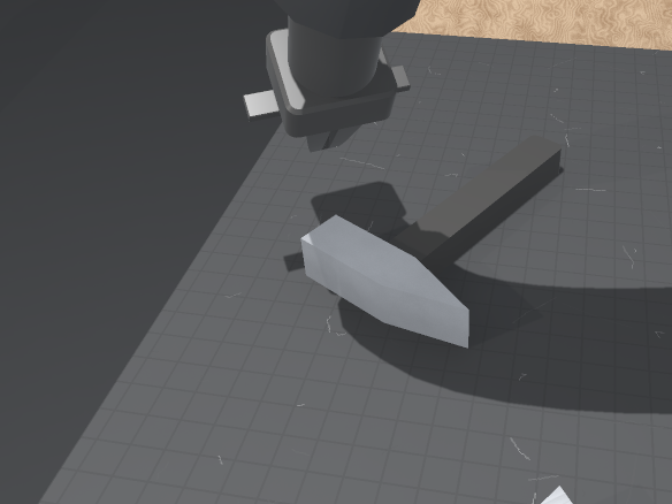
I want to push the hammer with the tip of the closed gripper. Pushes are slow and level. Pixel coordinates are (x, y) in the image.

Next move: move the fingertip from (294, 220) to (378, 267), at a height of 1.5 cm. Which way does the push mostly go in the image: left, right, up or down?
right

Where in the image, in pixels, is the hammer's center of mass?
(385, 269)

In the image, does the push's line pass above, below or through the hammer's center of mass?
Through it

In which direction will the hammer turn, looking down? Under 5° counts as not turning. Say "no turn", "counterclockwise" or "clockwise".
no turn
